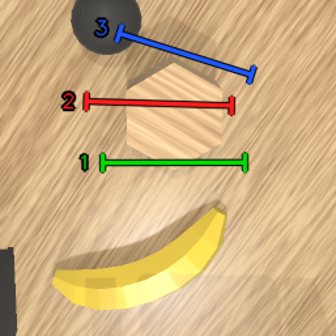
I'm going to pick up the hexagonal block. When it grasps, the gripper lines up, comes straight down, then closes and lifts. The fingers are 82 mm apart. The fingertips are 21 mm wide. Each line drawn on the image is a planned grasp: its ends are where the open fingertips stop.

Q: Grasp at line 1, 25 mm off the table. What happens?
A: It slips out as the fingers close.
